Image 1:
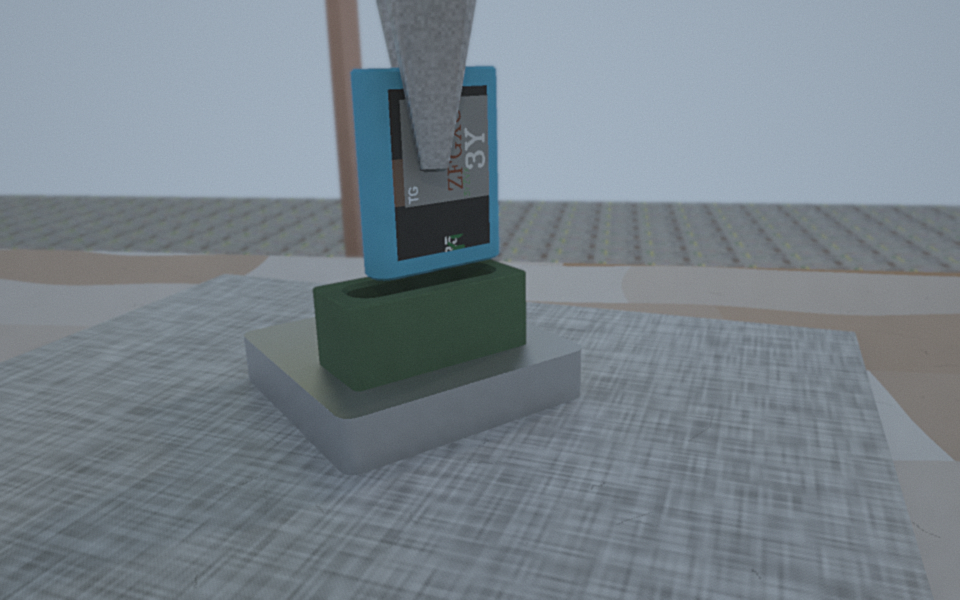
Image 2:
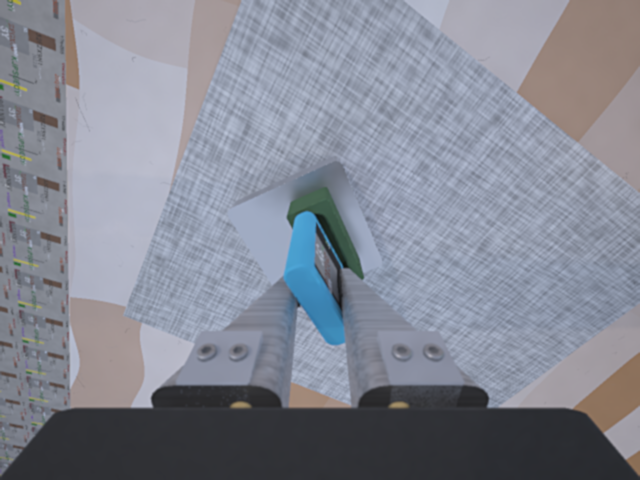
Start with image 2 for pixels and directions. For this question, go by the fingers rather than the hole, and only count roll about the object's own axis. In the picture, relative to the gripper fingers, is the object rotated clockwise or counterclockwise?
It's rotated counterclockwise.
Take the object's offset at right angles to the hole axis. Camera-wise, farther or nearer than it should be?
Nearer
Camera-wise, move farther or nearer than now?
Farther
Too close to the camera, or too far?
Too close.
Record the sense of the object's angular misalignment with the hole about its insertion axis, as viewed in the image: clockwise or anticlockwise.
anticlockwise
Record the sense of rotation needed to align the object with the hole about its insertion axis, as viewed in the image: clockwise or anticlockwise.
clockwise
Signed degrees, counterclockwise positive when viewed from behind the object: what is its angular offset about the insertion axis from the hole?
+2.4
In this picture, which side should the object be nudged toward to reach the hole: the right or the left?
It should be nudged toward the right.
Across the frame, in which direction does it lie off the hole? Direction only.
left
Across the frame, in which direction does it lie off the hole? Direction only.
left
